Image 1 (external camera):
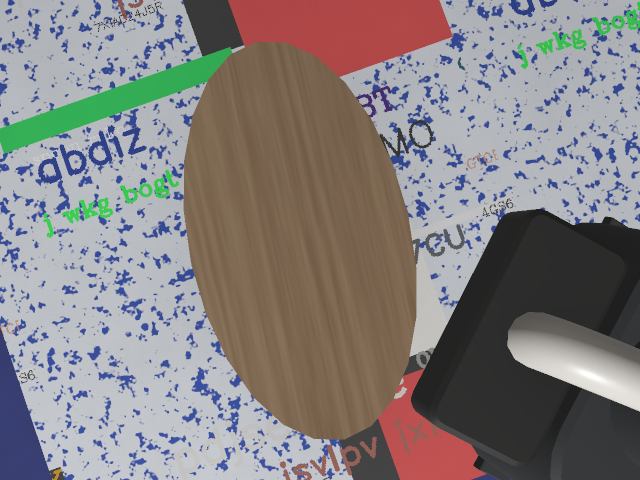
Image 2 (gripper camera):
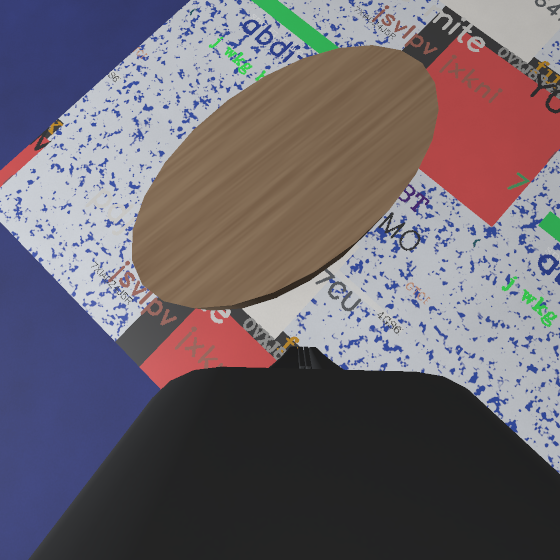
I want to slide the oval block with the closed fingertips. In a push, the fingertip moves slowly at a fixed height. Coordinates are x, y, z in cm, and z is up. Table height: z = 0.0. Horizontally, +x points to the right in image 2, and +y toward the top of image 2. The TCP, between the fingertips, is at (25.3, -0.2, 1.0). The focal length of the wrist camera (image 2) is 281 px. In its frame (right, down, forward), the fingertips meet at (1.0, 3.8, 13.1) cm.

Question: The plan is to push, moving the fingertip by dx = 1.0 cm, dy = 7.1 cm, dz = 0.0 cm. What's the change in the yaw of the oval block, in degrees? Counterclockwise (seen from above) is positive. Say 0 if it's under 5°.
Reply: 9

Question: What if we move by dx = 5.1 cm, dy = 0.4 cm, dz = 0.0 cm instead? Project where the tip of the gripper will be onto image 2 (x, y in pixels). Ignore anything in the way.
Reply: (411, 352)

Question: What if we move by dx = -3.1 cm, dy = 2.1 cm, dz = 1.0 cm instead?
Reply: (232, 316)

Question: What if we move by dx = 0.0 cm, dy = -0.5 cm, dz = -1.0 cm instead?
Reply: (301, 368)
